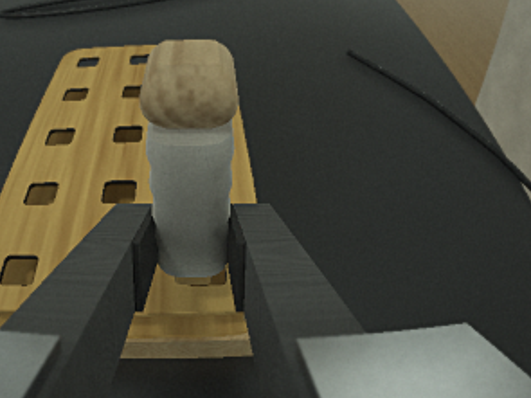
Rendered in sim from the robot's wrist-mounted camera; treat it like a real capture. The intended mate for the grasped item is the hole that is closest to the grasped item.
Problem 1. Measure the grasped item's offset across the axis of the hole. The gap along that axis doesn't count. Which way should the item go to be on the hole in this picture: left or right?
right

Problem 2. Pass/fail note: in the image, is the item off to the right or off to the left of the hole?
Off to the left

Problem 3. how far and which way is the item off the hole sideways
3.9 mm left

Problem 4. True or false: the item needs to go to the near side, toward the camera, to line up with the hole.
False

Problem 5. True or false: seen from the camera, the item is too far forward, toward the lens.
True
